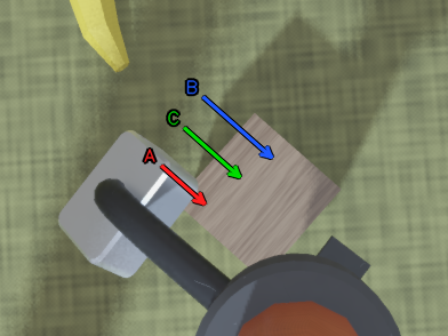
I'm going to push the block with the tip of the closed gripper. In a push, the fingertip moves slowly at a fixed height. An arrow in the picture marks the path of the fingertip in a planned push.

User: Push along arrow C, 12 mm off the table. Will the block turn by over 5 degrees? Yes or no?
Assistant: No
